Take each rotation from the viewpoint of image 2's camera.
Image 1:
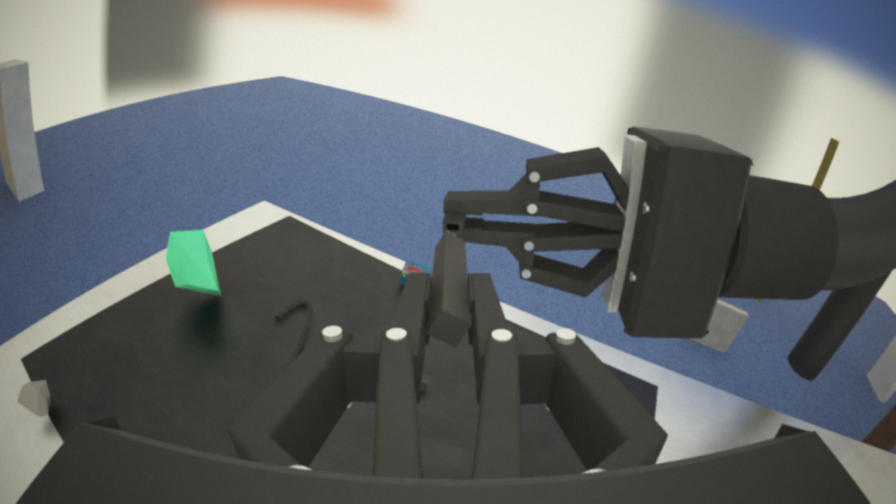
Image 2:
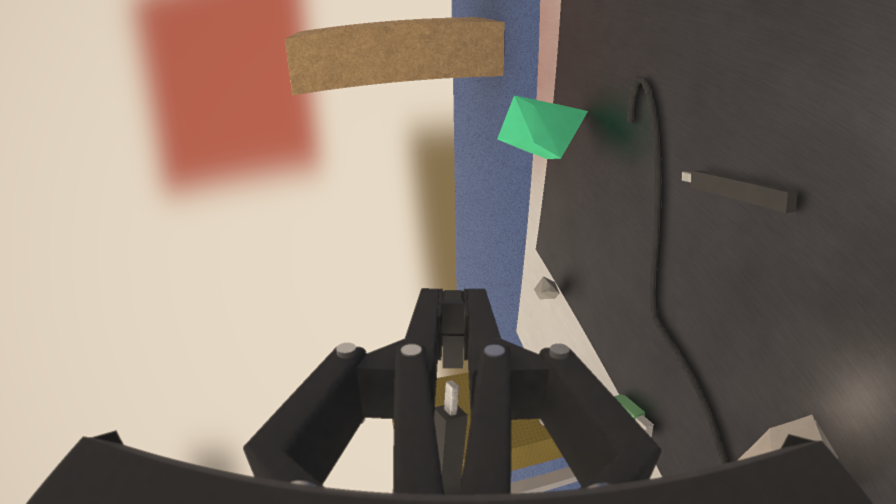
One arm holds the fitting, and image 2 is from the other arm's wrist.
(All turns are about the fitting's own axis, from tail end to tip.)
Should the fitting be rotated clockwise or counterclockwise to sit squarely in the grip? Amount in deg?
clockwise, 30.1°
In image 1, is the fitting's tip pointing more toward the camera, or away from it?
away
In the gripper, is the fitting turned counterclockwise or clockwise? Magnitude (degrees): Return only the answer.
counterclockwise, 30.1°
